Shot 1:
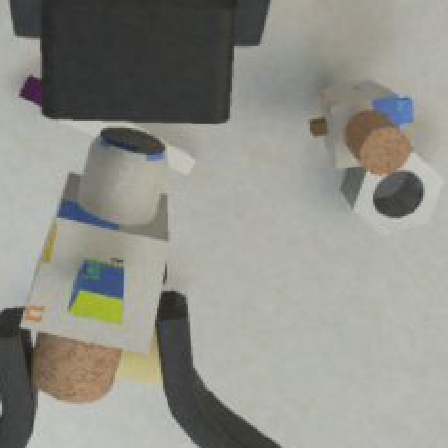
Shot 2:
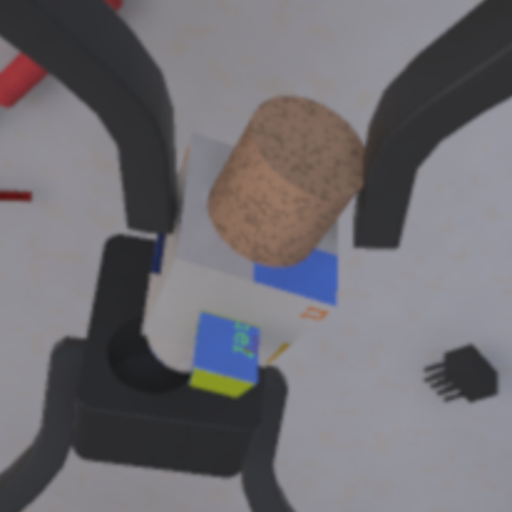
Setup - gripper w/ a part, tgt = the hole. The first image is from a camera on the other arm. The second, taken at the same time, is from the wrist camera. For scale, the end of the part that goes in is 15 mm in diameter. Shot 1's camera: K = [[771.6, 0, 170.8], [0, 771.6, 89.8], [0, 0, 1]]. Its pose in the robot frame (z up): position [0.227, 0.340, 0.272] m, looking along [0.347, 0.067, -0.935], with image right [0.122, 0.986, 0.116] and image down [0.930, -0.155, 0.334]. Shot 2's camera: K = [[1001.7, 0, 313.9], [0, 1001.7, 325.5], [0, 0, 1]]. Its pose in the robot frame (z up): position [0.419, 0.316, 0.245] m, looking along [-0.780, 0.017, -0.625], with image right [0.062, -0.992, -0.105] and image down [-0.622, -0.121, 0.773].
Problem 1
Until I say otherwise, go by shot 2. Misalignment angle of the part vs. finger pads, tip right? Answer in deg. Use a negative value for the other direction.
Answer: -21
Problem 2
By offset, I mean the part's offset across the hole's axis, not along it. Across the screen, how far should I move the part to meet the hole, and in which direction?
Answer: 5 mm to the left
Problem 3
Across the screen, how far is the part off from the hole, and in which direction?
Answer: 5 mm to the right
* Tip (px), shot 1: (133, 140)
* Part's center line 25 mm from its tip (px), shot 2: (237, 257)
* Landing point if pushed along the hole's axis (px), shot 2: (177, 362)
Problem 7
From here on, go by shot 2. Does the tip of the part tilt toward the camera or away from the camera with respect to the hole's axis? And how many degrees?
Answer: 2° toward
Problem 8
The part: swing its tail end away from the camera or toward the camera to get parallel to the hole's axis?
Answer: Toward
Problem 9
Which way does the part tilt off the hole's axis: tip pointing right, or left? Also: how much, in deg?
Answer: 12° left
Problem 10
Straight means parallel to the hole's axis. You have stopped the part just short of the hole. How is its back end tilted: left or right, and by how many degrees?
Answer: Right, 12°
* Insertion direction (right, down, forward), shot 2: [-0.23, 0.54, 0.81]
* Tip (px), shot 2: (182, 340)
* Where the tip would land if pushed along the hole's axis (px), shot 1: (134, 102)
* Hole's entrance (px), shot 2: (152, 354)
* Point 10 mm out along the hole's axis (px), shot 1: (157, 153)
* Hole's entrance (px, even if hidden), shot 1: (159, 101)
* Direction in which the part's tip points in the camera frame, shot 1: [0.25, -0.93, -0.27]
